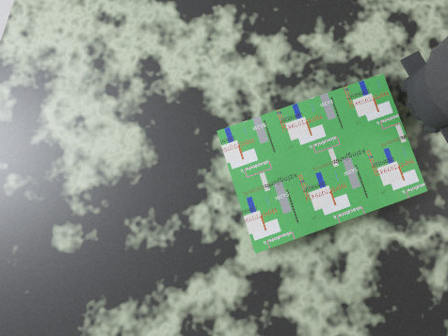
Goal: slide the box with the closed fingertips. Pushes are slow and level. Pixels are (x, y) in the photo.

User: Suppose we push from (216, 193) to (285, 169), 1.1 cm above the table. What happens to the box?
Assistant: It slides along with almost no turn.
